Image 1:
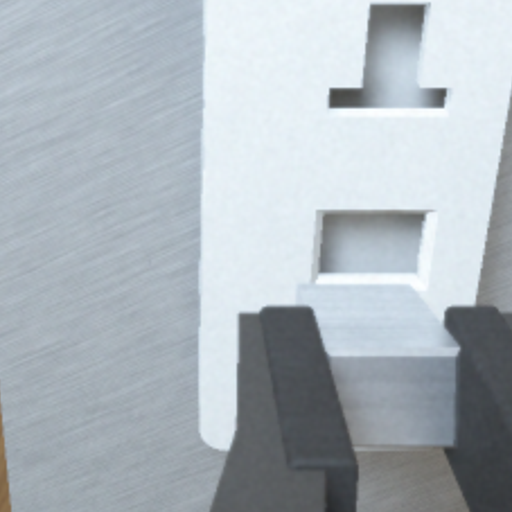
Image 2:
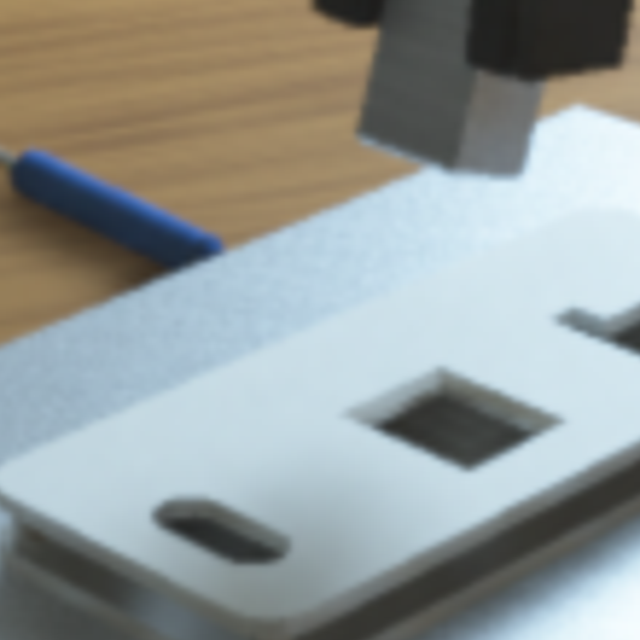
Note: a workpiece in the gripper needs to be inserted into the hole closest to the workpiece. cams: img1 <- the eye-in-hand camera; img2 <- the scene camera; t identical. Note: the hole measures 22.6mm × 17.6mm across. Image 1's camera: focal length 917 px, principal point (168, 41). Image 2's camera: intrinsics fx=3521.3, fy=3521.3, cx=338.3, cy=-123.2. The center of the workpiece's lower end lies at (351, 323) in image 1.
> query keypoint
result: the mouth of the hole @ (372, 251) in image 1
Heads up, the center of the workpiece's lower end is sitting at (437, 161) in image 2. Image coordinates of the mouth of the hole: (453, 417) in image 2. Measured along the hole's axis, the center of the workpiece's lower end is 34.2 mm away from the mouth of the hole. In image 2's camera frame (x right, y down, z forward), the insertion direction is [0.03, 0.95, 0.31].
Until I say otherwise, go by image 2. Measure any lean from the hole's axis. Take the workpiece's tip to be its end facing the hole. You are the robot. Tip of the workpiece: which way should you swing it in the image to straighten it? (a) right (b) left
a

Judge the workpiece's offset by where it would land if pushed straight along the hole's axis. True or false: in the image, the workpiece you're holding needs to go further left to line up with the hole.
False

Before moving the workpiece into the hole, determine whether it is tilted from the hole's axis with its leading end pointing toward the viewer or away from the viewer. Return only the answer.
toward

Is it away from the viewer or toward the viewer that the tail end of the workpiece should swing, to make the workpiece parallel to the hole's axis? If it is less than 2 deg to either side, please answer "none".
toward

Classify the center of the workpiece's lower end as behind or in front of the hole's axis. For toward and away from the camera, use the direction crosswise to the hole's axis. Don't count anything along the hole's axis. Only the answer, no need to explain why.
behind

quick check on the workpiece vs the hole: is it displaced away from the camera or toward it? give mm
away from the camera, 15.2 mm

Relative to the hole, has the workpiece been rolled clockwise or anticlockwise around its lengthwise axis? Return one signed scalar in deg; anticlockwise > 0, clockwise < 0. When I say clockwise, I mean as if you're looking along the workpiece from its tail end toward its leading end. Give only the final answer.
0

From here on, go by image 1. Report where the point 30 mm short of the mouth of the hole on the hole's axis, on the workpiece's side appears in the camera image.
(405, 348)

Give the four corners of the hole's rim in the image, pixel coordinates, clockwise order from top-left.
(324, 217), (428, 217), (419, 283), (319, 283)

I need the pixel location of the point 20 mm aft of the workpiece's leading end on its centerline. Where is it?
(376, 371)

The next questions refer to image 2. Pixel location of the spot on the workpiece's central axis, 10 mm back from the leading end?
(452, 96)

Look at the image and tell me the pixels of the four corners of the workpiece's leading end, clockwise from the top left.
(362, 143), (423, 147), (513, 180), (452, 176)

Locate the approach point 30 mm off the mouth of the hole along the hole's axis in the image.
(450, 229)

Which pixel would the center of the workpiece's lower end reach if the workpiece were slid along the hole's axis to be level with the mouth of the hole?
(441, 371)

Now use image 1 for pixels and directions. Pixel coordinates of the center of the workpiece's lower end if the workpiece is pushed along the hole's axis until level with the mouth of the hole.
(322, 214)

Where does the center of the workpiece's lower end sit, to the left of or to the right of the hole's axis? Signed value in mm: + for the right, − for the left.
-8.2

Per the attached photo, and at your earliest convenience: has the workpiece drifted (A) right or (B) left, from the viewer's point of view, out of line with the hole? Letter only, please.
B
